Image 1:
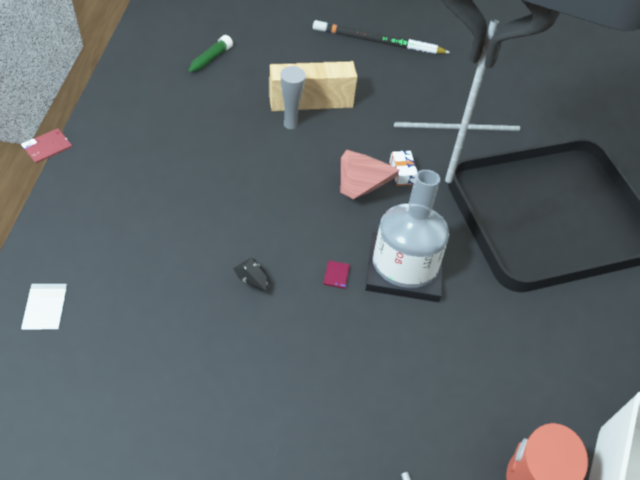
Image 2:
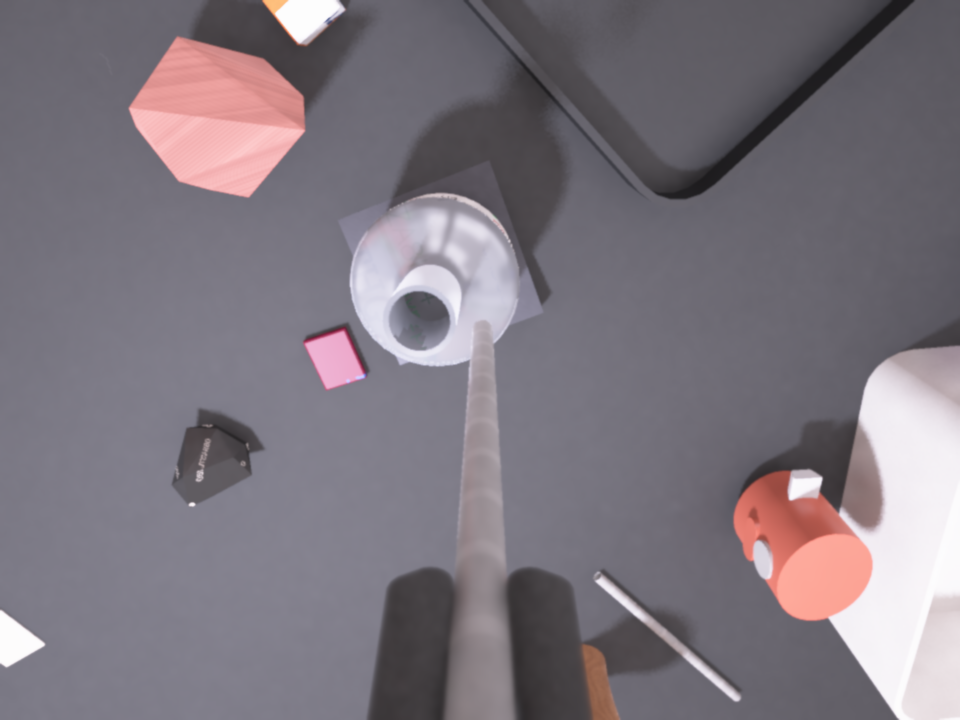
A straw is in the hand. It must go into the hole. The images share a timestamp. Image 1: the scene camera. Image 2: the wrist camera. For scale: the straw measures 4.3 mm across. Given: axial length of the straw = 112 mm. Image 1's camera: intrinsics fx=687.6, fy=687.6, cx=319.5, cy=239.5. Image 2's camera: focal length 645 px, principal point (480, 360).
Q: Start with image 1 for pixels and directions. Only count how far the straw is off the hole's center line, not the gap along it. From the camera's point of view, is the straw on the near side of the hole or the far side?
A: The near side.

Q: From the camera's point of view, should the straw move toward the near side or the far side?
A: Toward the far side.

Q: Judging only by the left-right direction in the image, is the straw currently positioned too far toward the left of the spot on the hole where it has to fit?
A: No

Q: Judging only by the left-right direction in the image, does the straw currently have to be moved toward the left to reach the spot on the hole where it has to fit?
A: Yes
